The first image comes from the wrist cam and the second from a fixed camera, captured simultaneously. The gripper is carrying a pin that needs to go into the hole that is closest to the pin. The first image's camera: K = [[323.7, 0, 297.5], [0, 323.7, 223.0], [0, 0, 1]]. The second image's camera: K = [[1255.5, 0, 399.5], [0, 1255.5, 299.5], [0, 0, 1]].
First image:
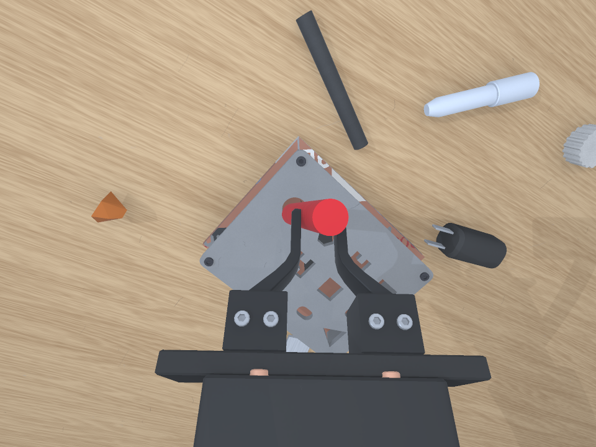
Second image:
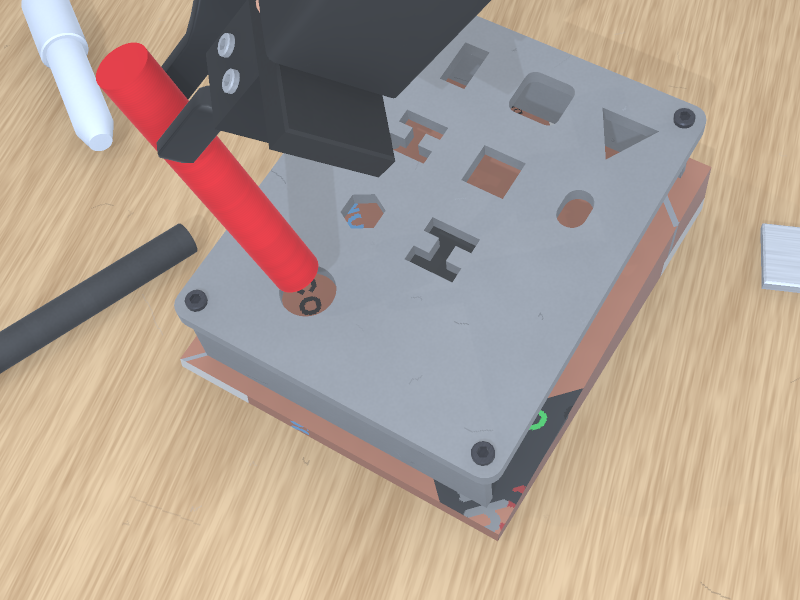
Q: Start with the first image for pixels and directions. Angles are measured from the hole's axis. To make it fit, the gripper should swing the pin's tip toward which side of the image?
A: Right
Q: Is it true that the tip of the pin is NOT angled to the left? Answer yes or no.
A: no
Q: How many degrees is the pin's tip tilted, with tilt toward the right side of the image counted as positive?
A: -9°
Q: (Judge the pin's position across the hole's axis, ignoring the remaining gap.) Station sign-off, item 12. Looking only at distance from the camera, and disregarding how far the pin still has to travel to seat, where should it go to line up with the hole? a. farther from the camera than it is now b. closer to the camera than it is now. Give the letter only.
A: a
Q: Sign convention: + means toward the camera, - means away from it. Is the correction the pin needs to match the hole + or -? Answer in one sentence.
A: The correction is -.
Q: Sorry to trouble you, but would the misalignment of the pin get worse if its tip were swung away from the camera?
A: Yes
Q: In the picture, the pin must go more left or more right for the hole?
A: More right
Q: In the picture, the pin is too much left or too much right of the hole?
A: Too much left
